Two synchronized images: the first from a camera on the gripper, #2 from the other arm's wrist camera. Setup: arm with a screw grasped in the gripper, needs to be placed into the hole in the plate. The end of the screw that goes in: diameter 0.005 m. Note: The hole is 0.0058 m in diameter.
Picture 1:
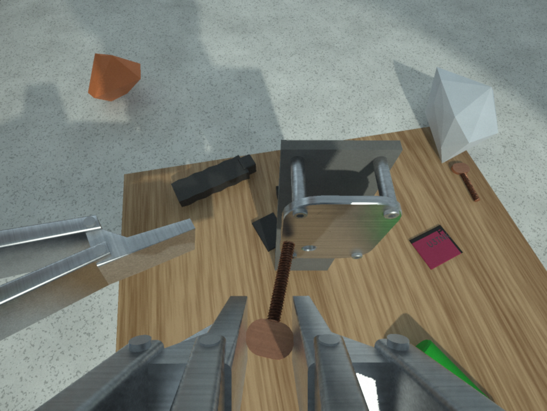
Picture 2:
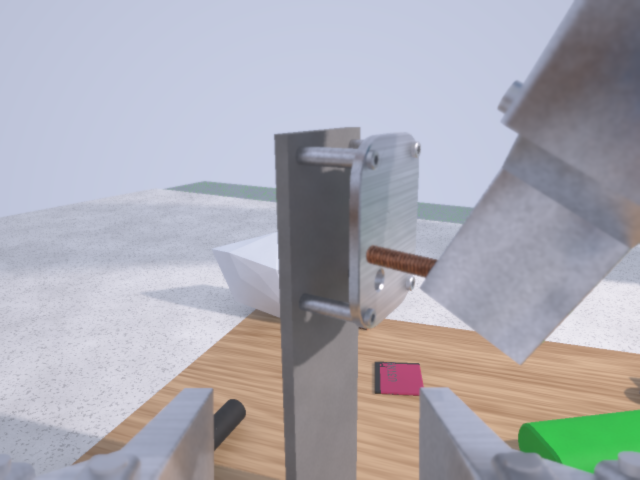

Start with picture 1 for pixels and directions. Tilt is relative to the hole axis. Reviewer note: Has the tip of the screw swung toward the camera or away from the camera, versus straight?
The tip has swung 2° away from the camera.
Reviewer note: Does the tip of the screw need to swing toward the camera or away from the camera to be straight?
The tip needs to swing 2° toward the camera.
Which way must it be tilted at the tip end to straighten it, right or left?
left
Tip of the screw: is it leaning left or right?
Right.
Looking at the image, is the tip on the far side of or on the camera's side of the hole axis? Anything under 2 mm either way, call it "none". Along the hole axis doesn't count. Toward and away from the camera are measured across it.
Camera's side
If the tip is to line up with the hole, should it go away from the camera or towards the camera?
Away
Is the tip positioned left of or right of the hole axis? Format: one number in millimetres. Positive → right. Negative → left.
-8.1
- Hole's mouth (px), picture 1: [309, 248]
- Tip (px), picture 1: [289, 243]
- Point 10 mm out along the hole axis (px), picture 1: [310, 271]
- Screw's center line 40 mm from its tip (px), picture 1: [266, 355]
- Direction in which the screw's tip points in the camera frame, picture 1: [0.21, -0.85, 0.48]
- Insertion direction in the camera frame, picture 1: [0.00, -0.88, 0.48]
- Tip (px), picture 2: [371, 254]
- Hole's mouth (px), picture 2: [379, 280]
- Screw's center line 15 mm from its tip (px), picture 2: [421, 266]
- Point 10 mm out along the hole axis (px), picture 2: [413, 286]
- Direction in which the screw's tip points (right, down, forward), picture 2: [-0.73, -0.17, 0.67]
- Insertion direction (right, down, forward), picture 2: [-0.86, -0.13, 0.50]
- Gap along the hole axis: 1.6 mm
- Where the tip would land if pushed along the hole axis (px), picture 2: [365, 253]
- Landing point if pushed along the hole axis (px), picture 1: [289, 239]
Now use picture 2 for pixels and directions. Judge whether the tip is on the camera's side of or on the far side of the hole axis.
Camera's side
